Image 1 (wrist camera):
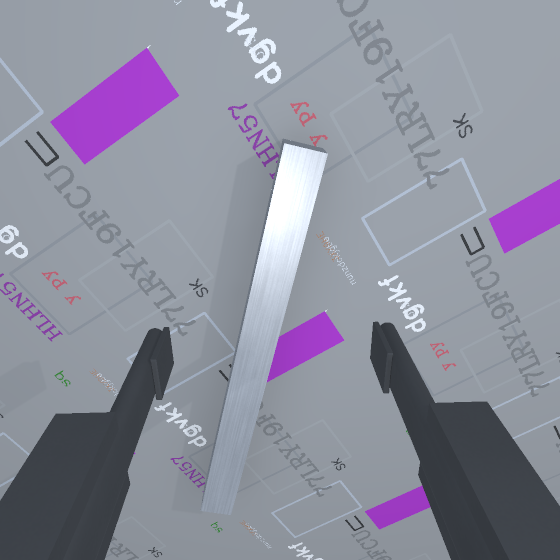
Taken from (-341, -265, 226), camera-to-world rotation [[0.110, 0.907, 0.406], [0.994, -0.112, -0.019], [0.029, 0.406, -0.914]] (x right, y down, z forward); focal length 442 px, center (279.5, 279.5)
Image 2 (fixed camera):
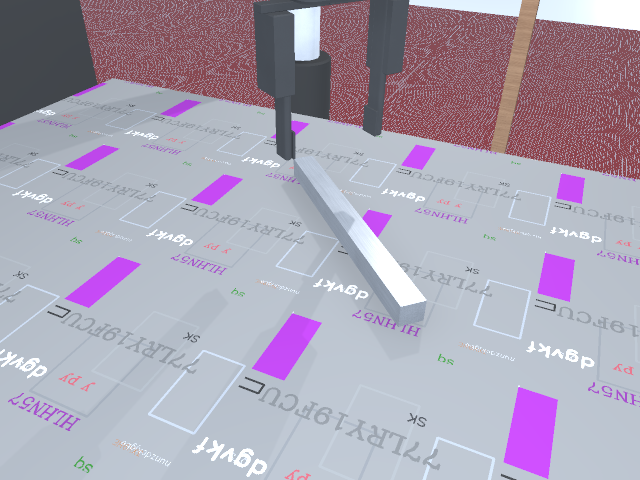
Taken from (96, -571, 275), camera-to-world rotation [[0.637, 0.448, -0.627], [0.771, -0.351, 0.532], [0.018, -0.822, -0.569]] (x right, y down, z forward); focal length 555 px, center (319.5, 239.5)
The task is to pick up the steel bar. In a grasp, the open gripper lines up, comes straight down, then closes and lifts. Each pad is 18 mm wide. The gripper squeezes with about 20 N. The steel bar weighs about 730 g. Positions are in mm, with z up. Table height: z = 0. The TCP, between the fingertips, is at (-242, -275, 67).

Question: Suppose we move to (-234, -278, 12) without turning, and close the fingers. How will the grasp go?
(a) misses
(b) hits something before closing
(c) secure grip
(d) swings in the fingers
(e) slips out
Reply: d
